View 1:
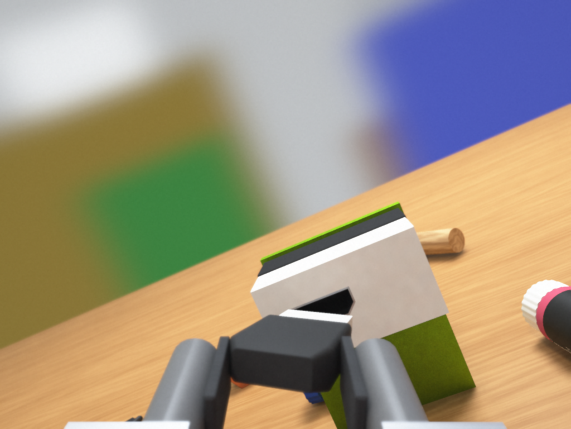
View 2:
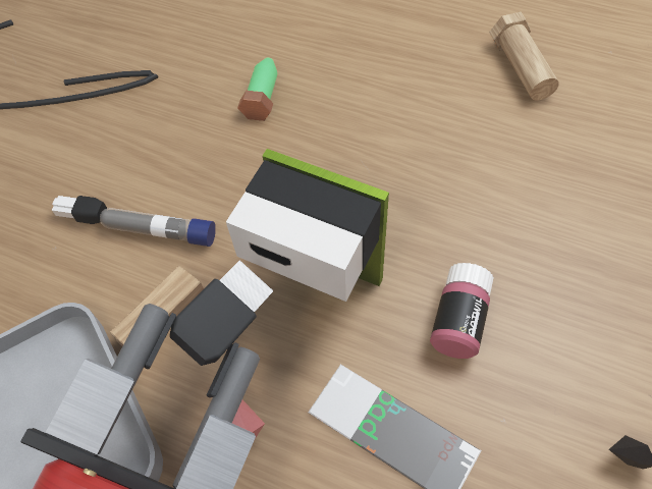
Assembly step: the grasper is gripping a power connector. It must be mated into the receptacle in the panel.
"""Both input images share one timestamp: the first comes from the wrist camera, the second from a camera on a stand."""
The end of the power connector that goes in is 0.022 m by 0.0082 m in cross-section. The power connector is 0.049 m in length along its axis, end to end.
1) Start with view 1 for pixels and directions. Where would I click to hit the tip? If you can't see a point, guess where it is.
x=319, y=324
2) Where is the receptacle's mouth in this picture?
x=323, y=310
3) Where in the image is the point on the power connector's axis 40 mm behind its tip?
x=283, y=358
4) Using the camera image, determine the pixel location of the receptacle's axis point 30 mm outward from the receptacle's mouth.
x=322, y=346
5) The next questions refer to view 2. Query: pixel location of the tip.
x=253, y=278
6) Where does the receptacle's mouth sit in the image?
x=270, y=255
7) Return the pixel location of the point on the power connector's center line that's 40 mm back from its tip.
x=201, y=334
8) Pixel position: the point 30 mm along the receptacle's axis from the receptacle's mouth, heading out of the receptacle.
x=241, y=305
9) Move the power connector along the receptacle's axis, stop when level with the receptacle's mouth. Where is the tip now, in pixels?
x=268, y=253
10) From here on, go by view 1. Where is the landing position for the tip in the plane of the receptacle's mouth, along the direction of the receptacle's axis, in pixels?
x=320, y=308
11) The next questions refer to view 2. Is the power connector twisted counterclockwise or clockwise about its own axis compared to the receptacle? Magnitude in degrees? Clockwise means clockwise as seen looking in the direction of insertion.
Clockwise, 24°
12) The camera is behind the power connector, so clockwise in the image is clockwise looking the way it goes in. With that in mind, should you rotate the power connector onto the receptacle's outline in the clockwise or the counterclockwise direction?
Rotate it in the counterclockwise direction.
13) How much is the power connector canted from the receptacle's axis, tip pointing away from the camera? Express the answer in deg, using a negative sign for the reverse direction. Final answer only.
11
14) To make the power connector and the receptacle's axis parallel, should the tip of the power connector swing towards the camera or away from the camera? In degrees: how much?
Towards, 11°
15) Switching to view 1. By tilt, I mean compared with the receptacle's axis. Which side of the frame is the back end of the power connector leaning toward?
Left
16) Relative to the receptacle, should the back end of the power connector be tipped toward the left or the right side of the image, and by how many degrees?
Toward the right side, 12 degrees
